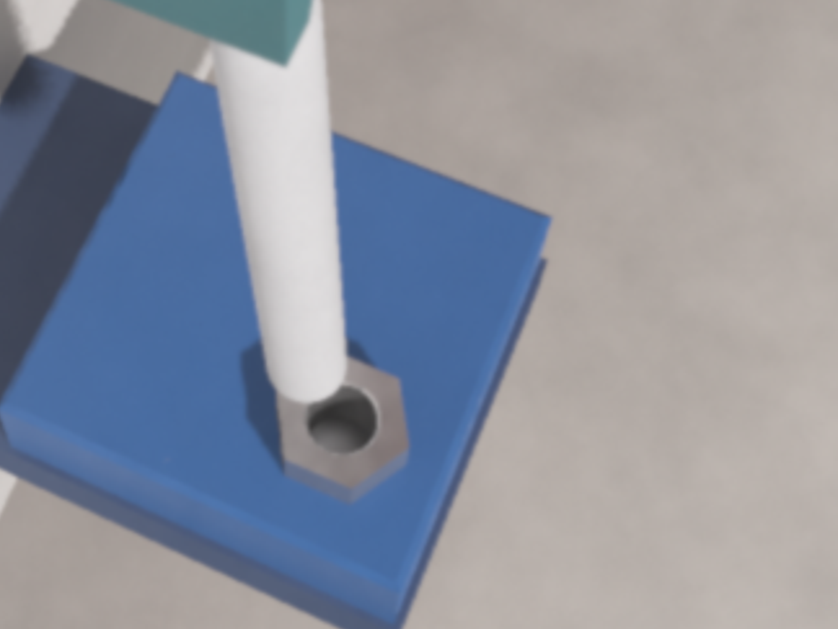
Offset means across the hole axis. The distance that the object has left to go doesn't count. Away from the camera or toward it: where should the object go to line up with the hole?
Away from it
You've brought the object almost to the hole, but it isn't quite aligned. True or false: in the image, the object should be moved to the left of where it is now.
False
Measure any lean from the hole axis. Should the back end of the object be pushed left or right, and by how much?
Right, 3°
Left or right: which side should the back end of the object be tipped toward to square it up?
Right
